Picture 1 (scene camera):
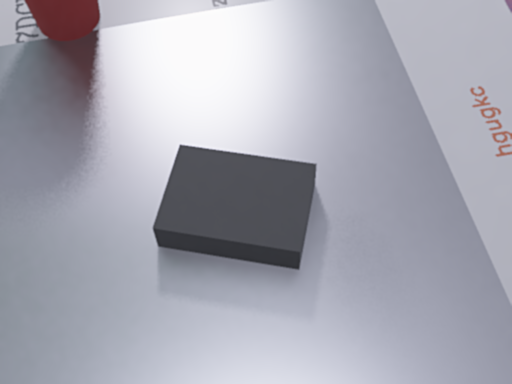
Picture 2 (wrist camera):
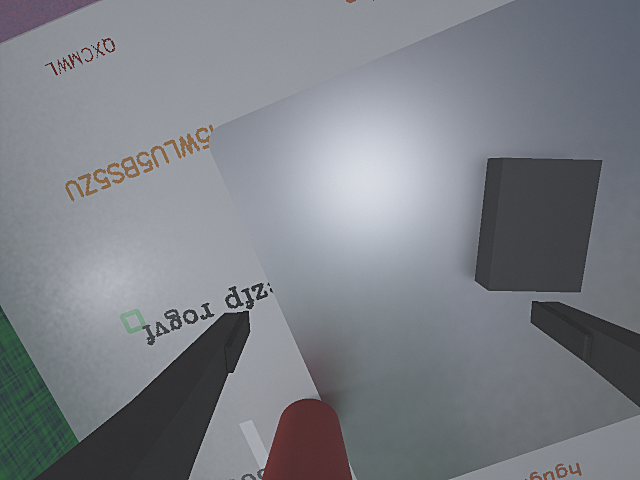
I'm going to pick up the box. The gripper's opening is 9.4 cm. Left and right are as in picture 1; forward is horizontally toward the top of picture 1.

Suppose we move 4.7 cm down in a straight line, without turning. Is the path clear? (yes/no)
yes
